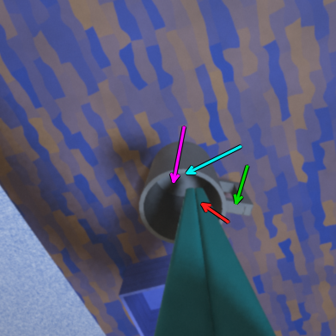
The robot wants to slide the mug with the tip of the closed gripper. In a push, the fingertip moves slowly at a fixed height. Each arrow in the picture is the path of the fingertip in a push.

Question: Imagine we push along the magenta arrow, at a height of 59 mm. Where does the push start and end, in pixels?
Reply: From (184, 127) to (173, 181)

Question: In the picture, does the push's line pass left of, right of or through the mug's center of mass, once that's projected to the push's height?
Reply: Left of it

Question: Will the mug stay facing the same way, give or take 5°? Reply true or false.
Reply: false
